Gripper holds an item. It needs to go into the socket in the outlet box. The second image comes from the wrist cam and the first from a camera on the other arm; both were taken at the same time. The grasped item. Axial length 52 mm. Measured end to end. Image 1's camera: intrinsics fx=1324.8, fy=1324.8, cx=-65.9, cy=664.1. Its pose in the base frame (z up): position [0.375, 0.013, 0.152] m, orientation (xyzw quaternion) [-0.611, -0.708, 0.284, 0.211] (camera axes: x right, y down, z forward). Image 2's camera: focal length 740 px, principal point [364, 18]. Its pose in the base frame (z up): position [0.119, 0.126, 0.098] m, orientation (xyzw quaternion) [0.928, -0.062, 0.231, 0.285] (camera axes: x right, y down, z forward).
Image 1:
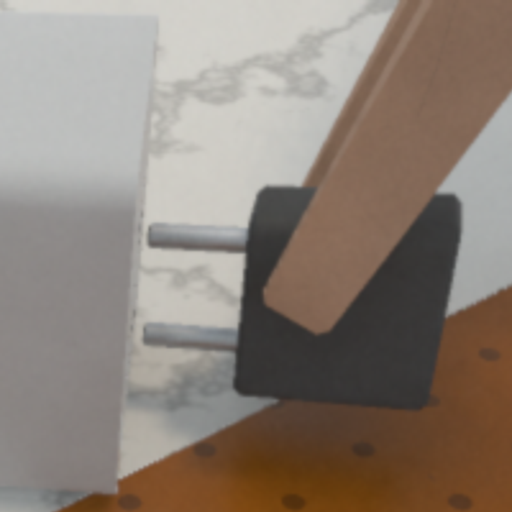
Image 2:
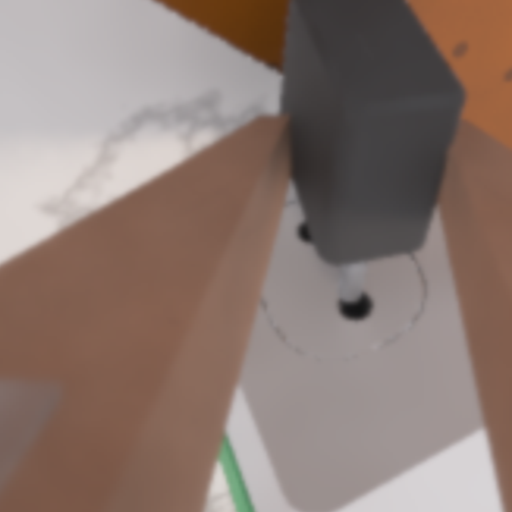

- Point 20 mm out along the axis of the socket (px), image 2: [332, 193]
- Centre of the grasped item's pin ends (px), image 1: [146, 285]
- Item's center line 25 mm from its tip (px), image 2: [351, 157]
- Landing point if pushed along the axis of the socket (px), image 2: [334, 258]
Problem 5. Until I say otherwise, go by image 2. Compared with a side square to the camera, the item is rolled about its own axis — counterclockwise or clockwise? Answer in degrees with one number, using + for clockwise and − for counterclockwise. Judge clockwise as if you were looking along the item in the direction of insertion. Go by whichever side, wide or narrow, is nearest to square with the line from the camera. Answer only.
-25.3
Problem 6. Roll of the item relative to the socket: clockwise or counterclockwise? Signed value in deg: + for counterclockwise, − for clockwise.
-8.9
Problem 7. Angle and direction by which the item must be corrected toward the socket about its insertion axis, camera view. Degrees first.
8.9° counterclockwise
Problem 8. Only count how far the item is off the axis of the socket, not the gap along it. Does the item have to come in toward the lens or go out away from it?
in
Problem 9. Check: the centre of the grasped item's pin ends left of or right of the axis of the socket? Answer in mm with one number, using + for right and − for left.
0.2
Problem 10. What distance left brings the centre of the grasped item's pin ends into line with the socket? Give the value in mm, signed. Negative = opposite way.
0.2
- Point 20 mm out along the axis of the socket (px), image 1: [247, 279]
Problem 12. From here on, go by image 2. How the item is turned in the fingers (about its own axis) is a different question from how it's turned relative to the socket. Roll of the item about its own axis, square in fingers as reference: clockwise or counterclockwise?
Counterclockwise
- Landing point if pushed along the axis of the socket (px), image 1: [135, 285]
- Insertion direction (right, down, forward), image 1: [-0.99, -0.09, 0.14]
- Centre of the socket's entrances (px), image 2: [332, 266]
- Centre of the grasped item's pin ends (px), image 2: [334, 251]
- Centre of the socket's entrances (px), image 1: [136, 274]
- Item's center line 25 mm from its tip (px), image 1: [285, 295]
